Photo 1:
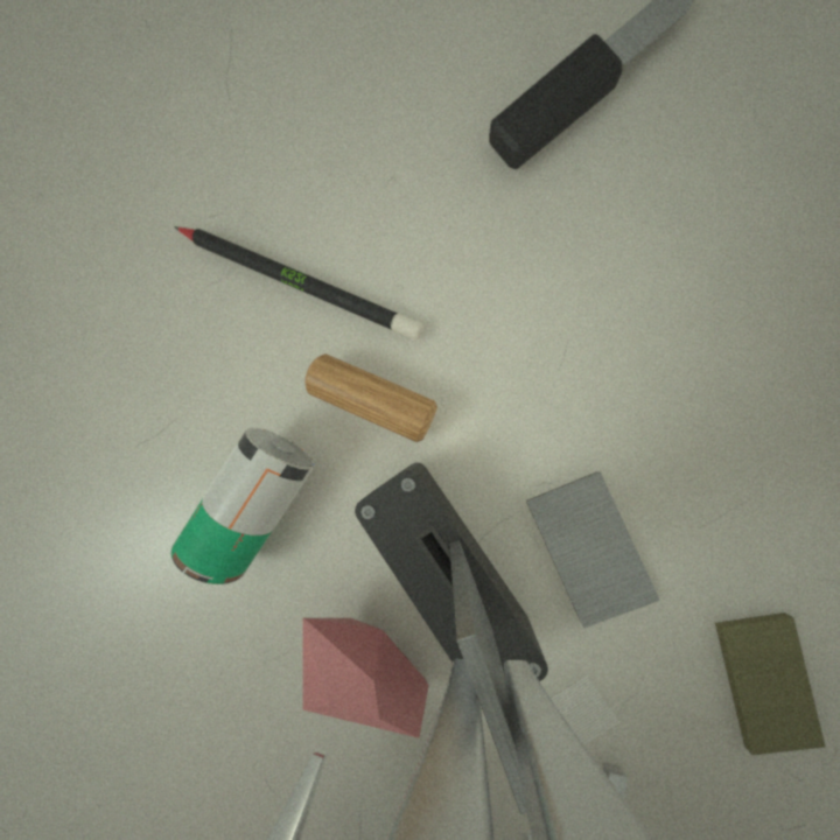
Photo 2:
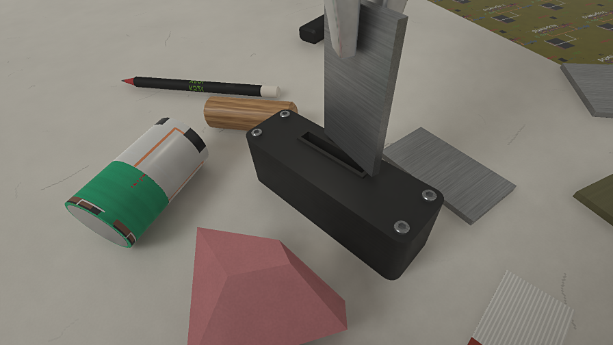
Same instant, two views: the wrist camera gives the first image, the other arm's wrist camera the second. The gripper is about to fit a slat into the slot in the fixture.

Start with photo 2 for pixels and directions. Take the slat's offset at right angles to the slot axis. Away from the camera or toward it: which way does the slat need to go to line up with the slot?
away
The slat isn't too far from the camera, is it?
No, it isn't.
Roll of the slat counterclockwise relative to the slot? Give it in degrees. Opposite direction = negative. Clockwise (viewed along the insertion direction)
-14
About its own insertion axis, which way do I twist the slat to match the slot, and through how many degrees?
Counterclockwise, through 14 degrees.
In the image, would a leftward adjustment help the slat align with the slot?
Yes
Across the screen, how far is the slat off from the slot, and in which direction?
7.3 mm to the right
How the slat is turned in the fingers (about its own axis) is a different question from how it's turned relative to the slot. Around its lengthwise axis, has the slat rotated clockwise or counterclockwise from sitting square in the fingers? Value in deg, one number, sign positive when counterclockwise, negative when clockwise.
18
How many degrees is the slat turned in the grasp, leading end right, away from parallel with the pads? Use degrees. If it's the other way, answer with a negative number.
-2
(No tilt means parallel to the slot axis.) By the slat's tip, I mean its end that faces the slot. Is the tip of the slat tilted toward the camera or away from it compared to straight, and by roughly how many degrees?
Toward the camera, 2°
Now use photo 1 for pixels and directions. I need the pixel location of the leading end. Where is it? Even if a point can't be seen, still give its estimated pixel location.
(470, 585)
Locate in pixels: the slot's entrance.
(453, 575)
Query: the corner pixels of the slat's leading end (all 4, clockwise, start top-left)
(449, 543), (459, 540), (492, 629), (482, 632)
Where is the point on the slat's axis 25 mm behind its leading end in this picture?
(478, 623)
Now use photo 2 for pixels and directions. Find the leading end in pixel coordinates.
(349, 151)
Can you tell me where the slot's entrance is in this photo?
(333, 150)
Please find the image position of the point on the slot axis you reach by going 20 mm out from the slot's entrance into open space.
(332, 114)
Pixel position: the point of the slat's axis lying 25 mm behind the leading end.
(353, 103)
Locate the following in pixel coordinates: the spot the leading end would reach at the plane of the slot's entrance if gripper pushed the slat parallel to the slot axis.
(349, 152)
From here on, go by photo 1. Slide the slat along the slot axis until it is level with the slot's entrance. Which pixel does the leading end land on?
(470, 585)
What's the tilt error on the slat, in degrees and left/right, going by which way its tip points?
2° left
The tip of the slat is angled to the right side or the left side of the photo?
It is angled to the left side.
